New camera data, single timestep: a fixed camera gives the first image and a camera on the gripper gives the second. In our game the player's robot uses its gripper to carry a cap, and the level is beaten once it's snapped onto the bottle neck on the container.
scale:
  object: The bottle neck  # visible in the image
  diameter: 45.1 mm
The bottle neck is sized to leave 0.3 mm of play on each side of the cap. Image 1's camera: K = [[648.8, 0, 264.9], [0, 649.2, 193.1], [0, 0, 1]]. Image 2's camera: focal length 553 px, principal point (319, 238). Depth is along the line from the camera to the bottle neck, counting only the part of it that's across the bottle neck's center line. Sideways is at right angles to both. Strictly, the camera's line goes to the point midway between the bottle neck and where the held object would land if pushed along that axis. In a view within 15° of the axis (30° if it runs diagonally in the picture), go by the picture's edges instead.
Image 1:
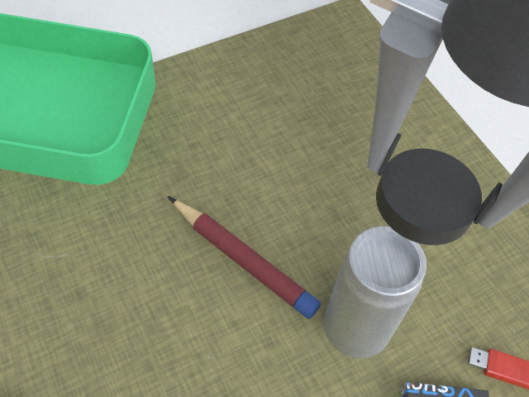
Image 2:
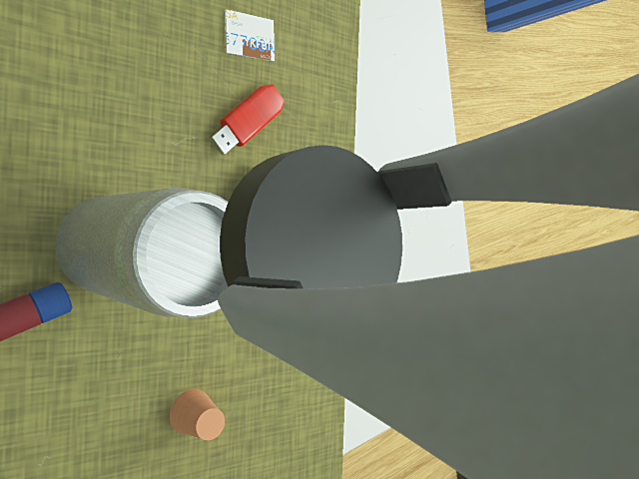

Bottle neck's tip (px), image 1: (388, 259)
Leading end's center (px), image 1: (424, 202)
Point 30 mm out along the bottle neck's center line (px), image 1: (399, 233)
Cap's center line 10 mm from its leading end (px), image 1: (430, 191)
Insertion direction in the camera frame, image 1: [-0.05, 0.54, 0.84]
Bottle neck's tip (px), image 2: (197, 254)
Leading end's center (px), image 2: (302, 244)
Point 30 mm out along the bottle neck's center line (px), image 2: (239, 258)
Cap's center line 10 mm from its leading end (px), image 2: (325, 244)
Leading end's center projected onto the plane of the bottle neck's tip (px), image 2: (202, 239)
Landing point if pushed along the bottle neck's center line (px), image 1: (397, 257)
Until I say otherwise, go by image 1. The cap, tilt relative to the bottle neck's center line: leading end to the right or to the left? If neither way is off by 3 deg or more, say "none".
none
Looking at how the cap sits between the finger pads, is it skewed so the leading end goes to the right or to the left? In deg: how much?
3 deg right
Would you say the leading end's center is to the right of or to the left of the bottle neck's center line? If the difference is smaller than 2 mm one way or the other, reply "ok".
Right
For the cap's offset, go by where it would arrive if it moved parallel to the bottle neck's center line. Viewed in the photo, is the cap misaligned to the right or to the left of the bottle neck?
Right
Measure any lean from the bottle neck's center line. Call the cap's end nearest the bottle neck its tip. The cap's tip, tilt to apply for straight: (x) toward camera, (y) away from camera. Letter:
y
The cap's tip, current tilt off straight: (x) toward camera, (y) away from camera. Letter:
x
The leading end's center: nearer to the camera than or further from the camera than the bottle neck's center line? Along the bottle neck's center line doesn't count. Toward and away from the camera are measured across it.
Further
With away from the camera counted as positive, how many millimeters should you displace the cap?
-3.4 mm
